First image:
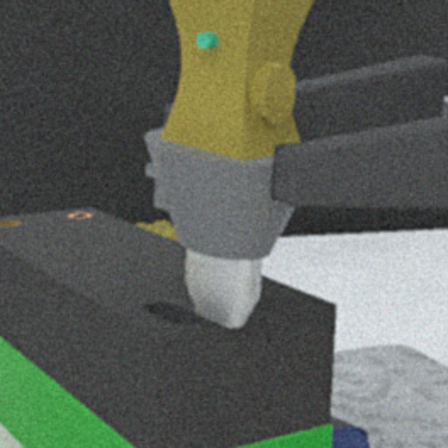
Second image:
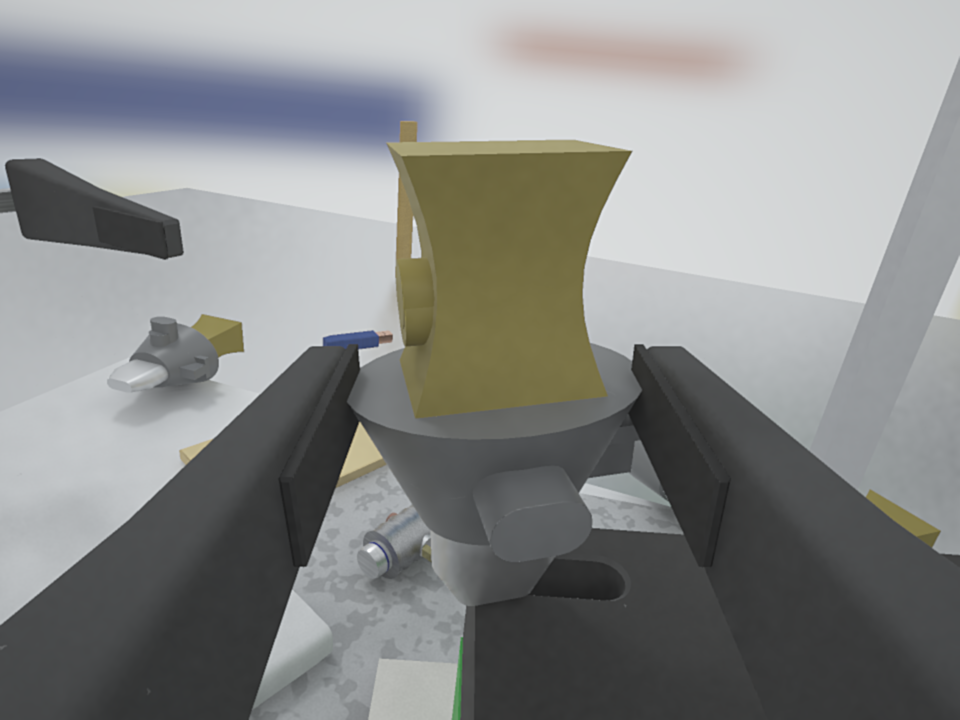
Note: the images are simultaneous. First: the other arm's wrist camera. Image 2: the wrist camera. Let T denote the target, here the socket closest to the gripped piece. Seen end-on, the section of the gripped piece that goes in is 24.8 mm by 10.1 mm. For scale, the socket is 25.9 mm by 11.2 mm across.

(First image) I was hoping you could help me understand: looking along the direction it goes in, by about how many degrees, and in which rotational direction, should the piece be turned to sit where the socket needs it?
13.2° clockwise
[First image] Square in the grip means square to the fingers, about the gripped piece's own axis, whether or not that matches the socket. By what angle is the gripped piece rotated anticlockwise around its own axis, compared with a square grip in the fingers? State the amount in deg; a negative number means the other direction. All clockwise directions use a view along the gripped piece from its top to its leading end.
+13.2
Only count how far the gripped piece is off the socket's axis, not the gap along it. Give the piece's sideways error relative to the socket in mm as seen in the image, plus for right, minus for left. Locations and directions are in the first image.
+13.4 mm
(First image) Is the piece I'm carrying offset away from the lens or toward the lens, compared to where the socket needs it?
It's offset toward the lens.
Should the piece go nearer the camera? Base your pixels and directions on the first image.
No
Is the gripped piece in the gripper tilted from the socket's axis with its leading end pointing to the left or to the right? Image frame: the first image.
left
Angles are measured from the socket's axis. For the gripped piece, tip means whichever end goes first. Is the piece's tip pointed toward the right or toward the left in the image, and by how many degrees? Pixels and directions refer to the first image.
Toward the left, 2.7°
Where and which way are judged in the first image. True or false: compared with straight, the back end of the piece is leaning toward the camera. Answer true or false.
true
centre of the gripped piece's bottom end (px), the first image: (219, 318)
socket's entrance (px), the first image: (173, 310)
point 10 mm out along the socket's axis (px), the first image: (172, 277)
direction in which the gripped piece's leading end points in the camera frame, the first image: [-0.04, 0.89, 0.46]
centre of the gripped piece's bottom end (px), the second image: (494, 589)
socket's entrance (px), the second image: (566, 574)
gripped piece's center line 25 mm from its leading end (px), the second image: (495, 487)
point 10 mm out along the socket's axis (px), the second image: (573, 537)
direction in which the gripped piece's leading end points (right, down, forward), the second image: [0.00, 0.91, 0.41]
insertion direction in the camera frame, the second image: [-0.09, 0.91, 0.41]
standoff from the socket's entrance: 0.9 mm
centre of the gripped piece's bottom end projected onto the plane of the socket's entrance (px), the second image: (493, 592)
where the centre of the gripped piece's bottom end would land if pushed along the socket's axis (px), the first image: (219, 321)
